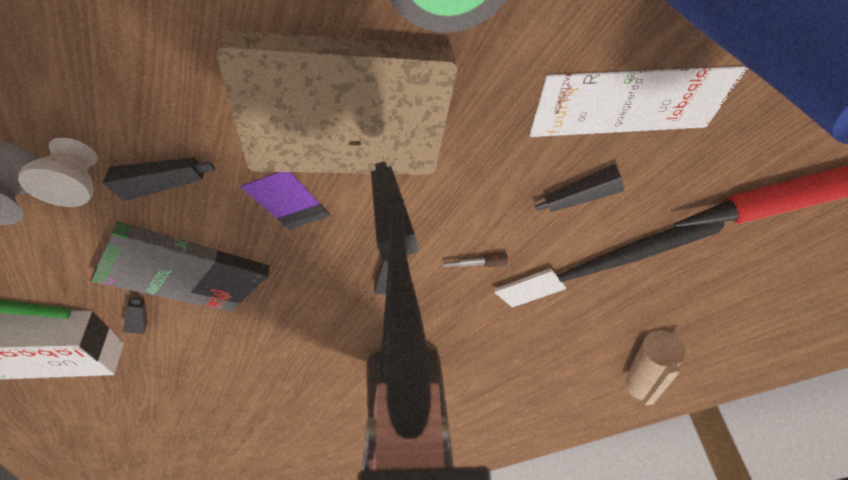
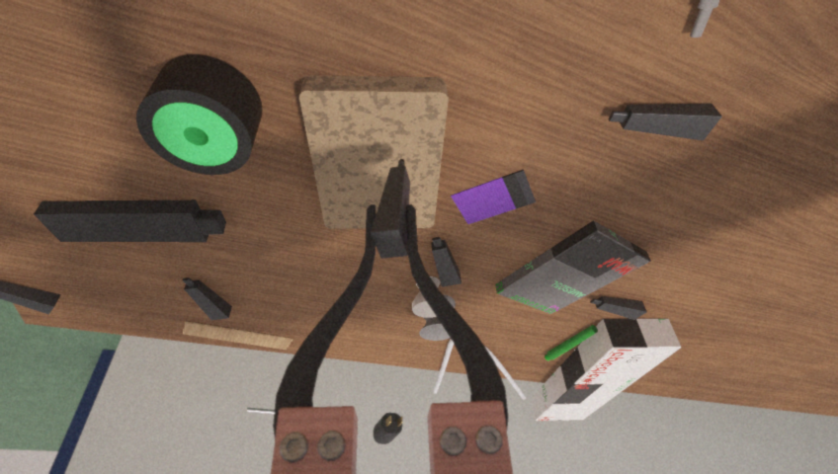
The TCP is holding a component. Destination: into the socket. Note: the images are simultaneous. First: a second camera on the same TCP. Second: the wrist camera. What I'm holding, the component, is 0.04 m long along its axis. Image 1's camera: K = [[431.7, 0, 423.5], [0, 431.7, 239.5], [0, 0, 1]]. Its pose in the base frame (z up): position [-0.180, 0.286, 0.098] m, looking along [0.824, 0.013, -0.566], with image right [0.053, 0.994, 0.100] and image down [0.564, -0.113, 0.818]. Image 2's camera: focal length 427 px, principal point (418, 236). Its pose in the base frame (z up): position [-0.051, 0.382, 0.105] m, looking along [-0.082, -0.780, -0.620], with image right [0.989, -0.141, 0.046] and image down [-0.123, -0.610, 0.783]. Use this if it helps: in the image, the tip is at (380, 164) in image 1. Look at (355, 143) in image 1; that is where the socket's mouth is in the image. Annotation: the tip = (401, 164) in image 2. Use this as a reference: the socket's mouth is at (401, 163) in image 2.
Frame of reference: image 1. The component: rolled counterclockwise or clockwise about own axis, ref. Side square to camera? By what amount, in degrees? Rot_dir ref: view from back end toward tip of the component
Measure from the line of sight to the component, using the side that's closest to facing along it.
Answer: Counterclockwise, 3.2 degrees

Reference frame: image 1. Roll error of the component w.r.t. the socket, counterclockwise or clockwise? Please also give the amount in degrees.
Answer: Counterclockwise, 15.1 degrees

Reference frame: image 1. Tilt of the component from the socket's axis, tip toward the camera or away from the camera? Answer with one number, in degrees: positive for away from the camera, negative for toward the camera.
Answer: 6.4

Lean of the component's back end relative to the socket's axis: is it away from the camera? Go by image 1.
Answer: No

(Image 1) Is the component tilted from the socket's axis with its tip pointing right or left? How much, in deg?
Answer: Left, 5.3 degrees

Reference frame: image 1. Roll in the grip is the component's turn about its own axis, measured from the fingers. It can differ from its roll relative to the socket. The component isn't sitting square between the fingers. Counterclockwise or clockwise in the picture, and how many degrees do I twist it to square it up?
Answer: Clockwise, 14.8°

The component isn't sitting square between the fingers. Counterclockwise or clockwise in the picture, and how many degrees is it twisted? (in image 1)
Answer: Counterclockwise, 14.8°
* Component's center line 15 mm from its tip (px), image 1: (386, 191)
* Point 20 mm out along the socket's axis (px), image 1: (355, 183)
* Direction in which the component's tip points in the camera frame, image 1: [-0.20, -0.74, 0.64]
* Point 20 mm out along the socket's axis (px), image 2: (402, 199)
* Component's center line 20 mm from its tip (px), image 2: (396, 200)
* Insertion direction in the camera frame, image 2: [-0.05, -0.78, 0.62]
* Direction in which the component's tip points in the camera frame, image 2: [0.07, -0.72, 0.69]
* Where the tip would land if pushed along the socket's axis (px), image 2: (401, 146)
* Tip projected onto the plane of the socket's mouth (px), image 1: (379, 143)

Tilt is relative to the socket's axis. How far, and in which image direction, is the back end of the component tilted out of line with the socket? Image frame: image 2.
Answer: 6.5° to the left

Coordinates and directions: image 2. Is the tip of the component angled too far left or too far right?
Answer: Too far right
